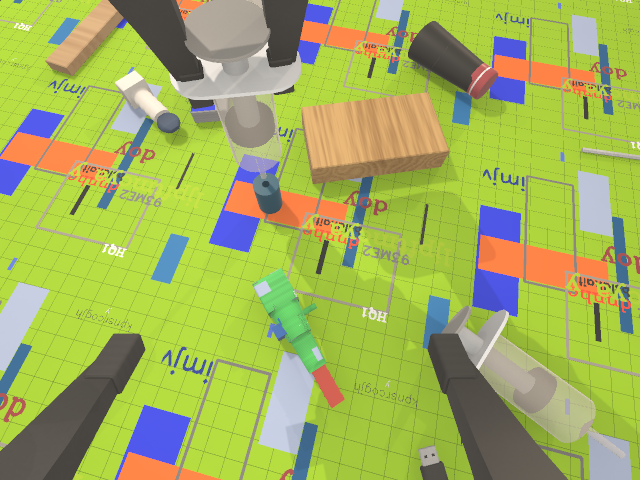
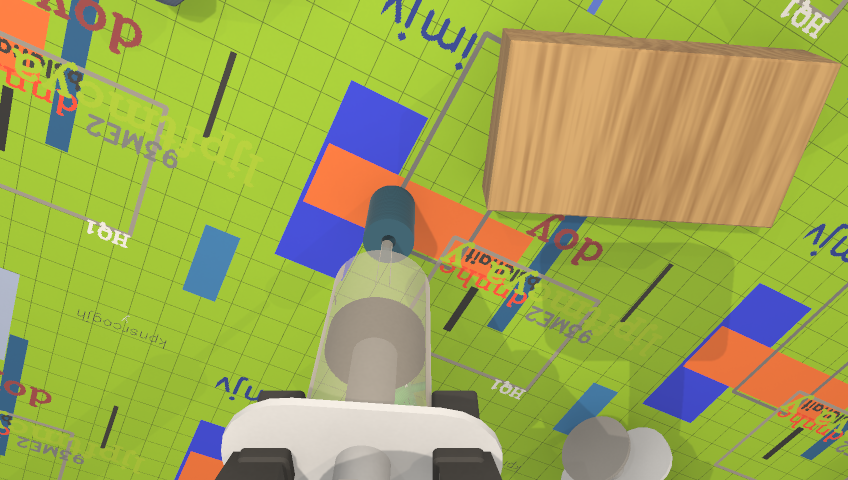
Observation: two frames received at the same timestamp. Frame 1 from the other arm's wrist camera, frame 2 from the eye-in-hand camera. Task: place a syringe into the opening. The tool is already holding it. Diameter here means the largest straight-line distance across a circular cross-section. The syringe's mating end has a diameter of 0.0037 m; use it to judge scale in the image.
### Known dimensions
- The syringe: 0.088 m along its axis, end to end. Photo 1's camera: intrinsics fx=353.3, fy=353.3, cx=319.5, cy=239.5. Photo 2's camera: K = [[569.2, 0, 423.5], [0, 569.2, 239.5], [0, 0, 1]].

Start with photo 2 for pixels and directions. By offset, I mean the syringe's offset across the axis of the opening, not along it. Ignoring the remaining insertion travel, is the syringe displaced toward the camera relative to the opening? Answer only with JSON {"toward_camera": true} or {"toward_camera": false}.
{"toward_camera": true}

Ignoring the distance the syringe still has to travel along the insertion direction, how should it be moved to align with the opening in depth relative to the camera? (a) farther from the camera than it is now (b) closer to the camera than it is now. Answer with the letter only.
a

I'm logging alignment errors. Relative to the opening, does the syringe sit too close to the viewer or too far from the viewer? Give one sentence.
It sits too close to the viewer.
